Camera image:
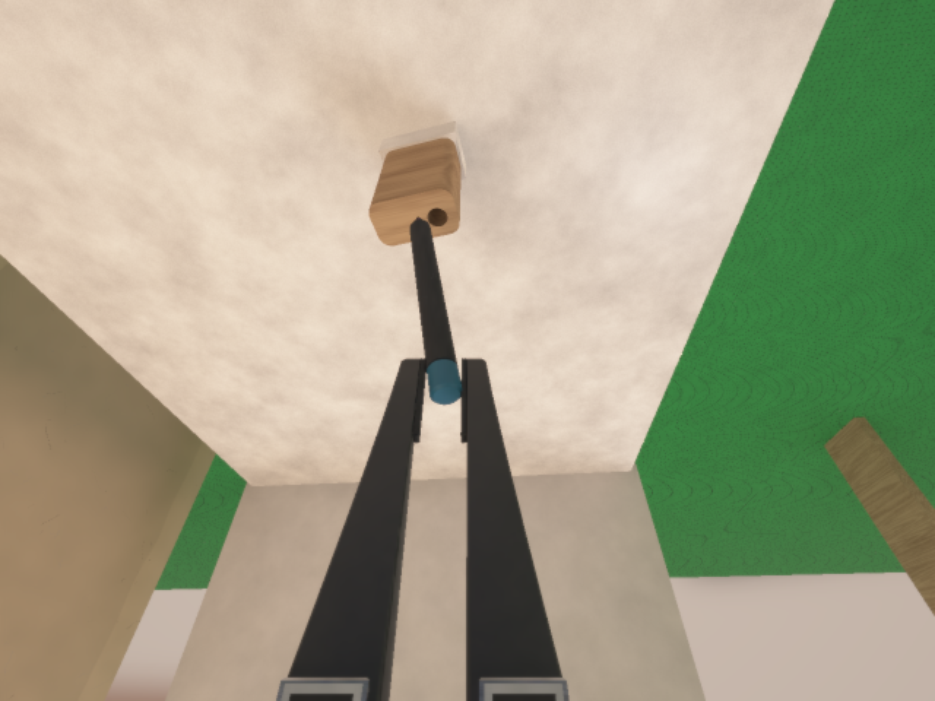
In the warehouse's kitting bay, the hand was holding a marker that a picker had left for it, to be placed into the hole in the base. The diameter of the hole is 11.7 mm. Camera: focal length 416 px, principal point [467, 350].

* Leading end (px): [418, 217]
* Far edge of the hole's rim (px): [436, 226]
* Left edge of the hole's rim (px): [427, 215]
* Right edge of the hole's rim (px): [447, 219]
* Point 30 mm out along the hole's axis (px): [434, 247]
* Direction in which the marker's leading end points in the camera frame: [-0.16, -0.69, 0.71]
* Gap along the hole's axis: 11.3 mm
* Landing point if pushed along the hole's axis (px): [419, 206]
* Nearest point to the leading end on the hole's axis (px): [436, 228]

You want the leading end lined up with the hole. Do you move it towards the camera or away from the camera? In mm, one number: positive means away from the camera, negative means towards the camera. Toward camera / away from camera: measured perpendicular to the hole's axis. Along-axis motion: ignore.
4.8

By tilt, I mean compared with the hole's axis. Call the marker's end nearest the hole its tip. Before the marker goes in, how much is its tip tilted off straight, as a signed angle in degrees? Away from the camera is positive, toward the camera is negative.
+5°

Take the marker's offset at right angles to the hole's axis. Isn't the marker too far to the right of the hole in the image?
No

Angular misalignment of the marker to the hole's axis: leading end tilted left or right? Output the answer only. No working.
Left

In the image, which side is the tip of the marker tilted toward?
Left
